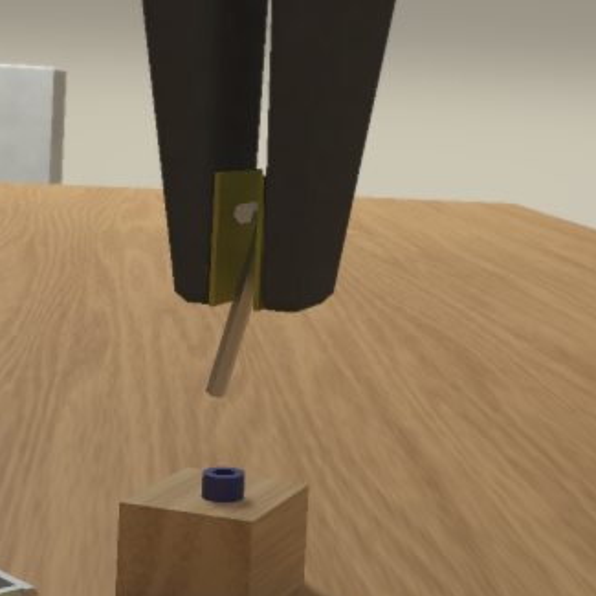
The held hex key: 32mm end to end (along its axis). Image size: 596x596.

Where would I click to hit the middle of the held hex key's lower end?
(215, 394)
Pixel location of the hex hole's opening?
(223, 472)
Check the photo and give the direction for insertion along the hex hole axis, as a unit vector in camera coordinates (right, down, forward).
[-0.05, 1.00, 0.05]
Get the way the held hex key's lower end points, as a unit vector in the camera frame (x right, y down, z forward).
[-0.30, 0.95, 0.12]
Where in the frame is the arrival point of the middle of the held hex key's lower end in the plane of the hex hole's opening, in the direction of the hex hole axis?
(211, 471)
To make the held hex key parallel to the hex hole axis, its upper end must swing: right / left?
left
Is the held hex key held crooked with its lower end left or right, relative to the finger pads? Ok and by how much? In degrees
left, 15 deg
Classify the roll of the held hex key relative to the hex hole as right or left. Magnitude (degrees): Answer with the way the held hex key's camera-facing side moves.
Can't tell exactly from this view: probably between 22 deg left and 19 deg right. A closer look or another angle would help.
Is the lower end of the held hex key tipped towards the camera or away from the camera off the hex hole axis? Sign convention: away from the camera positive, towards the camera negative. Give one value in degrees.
6
